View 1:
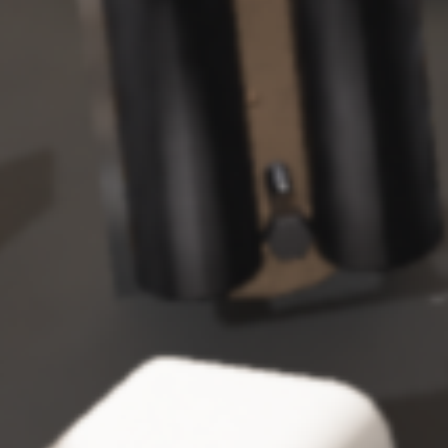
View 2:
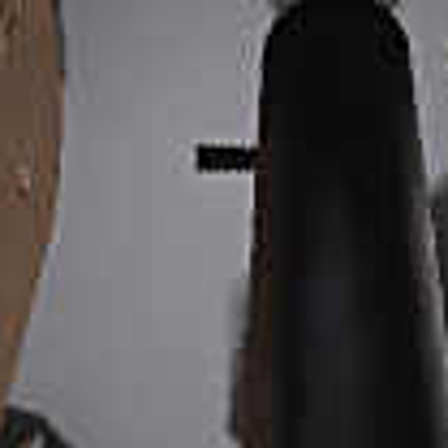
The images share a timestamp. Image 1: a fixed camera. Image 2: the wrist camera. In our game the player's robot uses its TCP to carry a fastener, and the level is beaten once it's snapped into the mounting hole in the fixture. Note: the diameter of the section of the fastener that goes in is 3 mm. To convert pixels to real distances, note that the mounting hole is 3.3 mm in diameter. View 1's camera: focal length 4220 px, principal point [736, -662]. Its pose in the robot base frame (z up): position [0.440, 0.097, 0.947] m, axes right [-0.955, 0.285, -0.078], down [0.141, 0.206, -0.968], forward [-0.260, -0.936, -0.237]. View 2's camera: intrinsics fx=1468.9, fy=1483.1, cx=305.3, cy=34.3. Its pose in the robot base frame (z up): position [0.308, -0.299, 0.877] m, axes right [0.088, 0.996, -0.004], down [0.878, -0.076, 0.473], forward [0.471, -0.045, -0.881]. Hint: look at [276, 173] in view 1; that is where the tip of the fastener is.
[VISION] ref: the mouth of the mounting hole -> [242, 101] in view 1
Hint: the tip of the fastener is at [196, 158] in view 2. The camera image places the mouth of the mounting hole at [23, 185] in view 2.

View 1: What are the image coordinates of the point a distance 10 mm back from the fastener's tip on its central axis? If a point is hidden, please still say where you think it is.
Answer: [284, 212]
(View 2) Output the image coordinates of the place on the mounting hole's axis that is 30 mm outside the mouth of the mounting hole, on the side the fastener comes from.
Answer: [340, 187]
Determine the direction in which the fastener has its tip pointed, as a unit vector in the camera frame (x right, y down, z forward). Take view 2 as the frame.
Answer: [-1.00, -0.02, 0.00]
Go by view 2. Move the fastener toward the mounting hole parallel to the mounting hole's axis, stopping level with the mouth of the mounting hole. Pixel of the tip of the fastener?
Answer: [24, 157]
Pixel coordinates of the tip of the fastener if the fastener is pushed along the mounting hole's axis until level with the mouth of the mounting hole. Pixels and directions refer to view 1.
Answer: [262, 113]
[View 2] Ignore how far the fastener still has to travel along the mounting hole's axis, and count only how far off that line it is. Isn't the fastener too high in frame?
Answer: Yes
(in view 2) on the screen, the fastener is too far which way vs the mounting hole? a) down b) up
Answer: b
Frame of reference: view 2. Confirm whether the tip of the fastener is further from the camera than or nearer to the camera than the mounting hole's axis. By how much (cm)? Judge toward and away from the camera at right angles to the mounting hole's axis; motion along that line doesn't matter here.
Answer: 0.03 cm further
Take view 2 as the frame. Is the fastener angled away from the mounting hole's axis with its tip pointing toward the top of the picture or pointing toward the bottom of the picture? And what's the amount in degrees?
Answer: 1° up
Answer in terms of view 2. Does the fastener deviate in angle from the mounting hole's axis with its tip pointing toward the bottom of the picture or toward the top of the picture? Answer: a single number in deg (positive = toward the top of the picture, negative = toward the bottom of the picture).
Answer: 1
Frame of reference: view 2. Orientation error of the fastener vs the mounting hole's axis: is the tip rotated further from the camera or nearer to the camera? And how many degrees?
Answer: 0°
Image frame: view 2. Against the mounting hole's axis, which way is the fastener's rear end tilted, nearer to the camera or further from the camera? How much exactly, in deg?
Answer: 0°
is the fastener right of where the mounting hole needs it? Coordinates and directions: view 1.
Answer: yes
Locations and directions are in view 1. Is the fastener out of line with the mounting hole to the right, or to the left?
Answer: right
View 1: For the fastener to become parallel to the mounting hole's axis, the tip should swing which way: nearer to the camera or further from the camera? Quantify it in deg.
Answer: 0°
